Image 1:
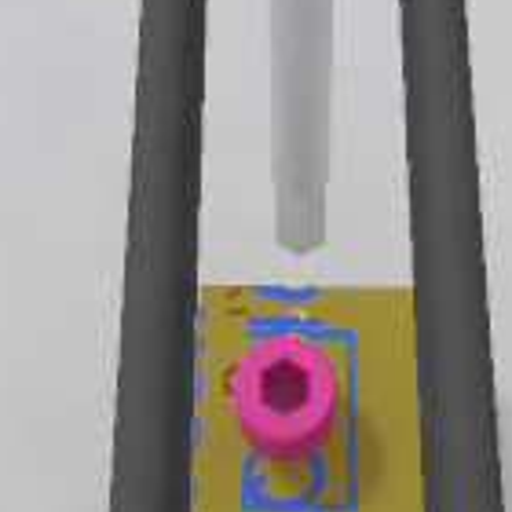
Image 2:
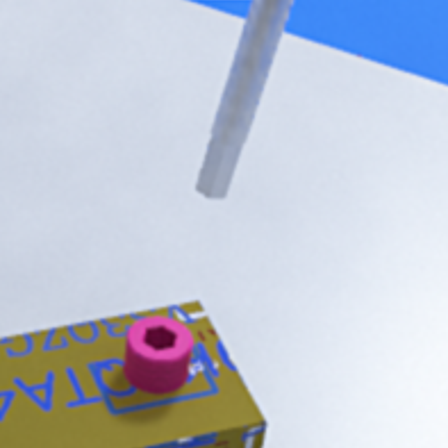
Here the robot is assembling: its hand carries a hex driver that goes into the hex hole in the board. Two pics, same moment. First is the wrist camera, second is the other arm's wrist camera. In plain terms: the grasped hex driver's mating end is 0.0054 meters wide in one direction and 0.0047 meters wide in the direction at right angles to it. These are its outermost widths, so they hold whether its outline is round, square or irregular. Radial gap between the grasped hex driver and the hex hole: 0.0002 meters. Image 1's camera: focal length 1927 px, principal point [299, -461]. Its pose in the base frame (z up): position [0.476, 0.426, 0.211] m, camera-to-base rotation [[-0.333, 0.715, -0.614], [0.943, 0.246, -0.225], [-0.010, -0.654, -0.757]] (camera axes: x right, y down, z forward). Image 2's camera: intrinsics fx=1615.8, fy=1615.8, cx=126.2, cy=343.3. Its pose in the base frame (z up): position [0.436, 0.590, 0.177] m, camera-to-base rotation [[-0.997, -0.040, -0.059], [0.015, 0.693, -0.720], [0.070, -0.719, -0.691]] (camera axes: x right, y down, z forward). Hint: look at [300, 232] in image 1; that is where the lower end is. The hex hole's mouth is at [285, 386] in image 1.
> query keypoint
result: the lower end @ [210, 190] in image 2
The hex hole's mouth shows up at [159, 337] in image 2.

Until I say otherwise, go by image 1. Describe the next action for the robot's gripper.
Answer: Swing the hex driver's top 9° toward the viewer, pivoting on its lower end. Shift the hex driver 2 mm to the left and 5 mm toward the viewer. Then guide it straight in.

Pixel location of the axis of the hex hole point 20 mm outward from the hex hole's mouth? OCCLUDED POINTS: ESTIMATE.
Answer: [282, 321]

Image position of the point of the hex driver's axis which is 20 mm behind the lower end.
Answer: [300, 111]

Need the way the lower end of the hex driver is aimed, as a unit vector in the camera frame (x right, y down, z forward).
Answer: [0.00, 0.77, 0.64]

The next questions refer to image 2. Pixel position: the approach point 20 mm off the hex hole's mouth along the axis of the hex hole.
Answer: [170, 243]

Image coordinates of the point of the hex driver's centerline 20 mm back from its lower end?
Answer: [247, 77]

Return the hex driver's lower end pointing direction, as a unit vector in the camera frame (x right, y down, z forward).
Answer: [-0.23, 0.73, 0.64]

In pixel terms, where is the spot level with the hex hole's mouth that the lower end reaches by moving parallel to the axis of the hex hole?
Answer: [190, 340]

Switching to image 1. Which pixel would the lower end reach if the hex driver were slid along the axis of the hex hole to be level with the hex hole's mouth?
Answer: [303, 341]
